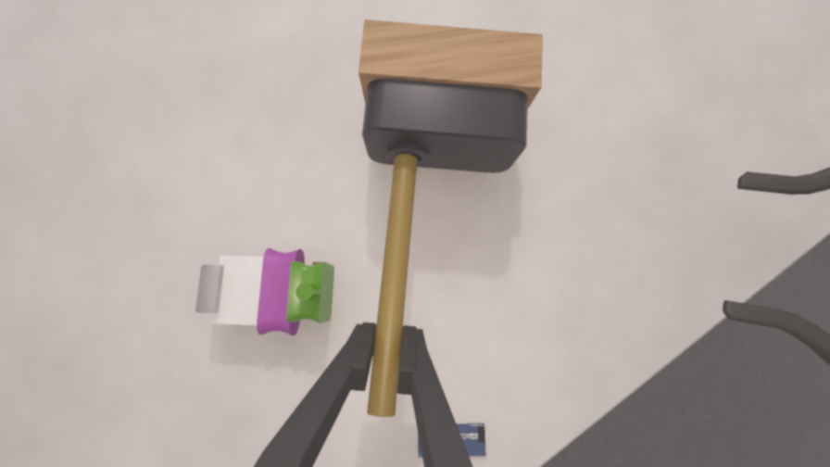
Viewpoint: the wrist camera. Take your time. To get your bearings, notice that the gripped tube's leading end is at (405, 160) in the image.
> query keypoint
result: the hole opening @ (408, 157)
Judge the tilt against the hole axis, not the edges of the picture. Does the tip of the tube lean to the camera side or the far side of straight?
It leans to the far side, by 8°.
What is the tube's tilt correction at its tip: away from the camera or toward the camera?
The tip needs 8° toward the camera.
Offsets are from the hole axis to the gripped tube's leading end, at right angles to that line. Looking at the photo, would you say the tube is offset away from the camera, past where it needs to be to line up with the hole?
No
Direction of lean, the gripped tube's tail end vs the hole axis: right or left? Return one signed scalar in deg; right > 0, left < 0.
0
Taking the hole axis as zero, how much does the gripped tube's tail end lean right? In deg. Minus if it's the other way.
0
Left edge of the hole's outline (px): (394, 156)
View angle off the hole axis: 69°
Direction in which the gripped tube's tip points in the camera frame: [0.08, -0.95, 0.31]
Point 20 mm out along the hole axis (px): (405, 191)
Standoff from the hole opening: 3.7 mm
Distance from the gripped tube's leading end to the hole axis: 6.1 mm
